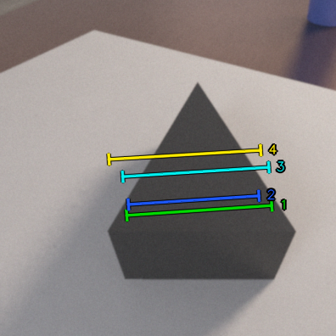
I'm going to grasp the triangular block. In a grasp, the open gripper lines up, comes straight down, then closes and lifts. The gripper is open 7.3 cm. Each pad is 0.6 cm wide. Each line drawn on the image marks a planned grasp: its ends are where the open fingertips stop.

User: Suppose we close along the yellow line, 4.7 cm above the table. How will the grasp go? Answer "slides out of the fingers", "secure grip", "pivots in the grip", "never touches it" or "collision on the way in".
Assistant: never touches it
